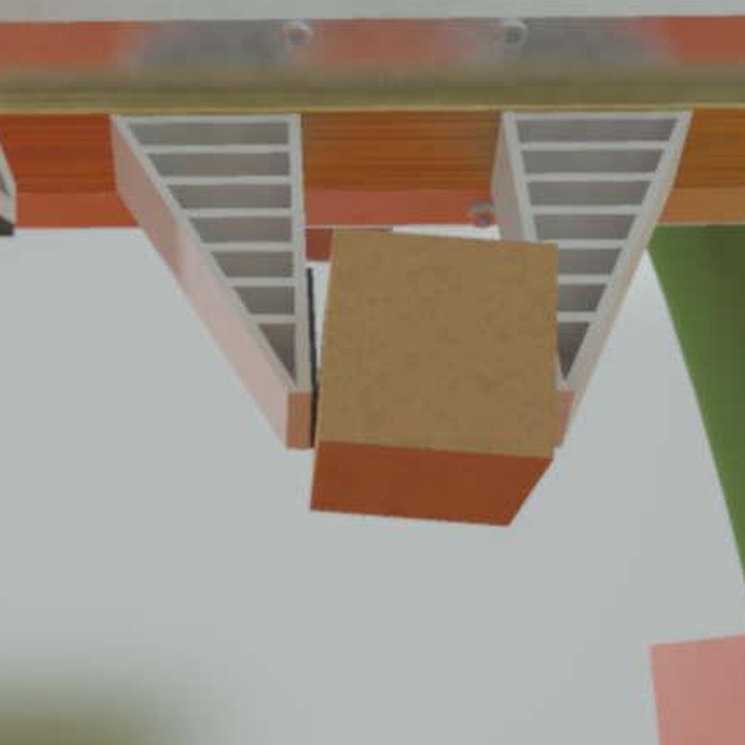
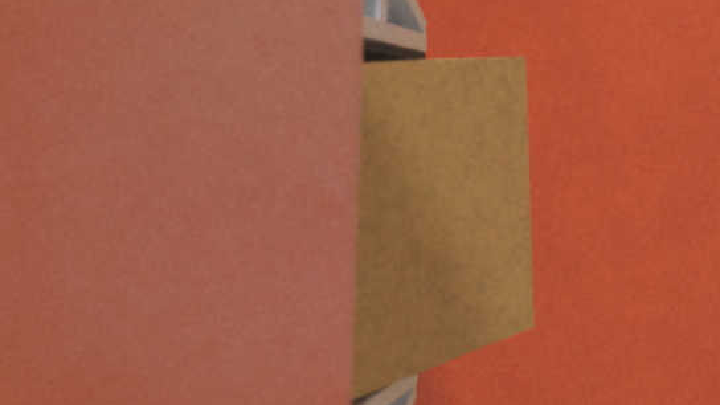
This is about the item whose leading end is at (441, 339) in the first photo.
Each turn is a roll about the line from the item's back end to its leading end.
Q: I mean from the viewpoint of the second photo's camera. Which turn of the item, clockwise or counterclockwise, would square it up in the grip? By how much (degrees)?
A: clockwise, 5 deg
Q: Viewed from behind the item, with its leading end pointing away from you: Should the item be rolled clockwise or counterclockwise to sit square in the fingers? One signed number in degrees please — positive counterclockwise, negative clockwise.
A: -5
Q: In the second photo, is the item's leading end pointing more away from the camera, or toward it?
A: away
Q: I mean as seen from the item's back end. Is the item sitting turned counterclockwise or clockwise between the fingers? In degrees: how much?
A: counterclockwise, 5 deg
